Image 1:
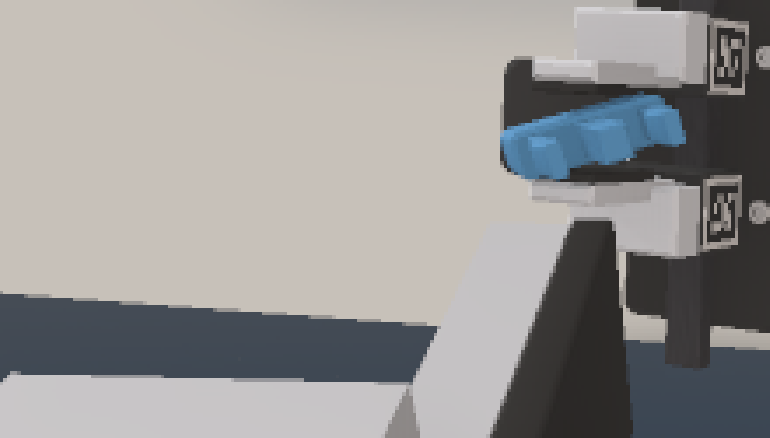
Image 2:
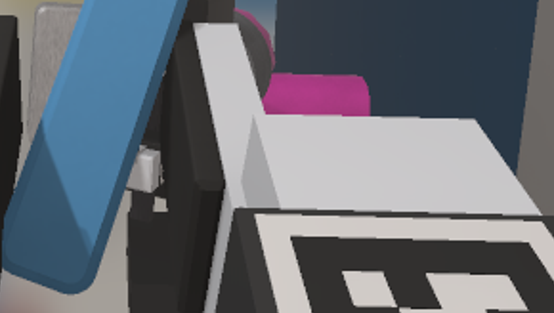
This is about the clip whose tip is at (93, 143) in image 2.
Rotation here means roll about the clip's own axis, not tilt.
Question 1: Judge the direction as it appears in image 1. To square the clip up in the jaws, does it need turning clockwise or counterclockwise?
clockwise

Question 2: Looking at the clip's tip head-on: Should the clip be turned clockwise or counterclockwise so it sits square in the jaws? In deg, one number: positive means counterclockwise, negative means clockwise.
-18

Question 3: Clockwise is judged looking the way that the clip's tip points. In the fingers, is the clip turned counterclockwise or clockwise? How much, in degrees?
18 degrees clockwise
